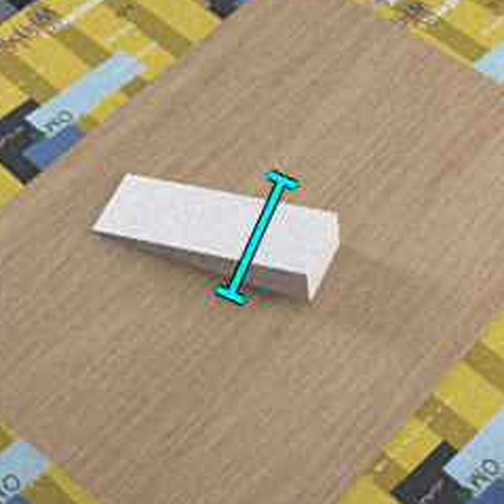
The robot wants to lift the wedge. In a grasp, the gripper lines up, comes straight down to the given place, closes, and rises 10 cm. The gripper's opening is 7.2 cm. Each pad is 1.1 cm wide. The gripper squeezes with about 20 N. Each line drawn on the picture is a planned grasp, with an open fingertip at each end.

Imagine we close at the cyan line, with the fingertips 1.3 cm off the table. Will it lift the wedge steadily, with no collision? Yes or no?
Yes
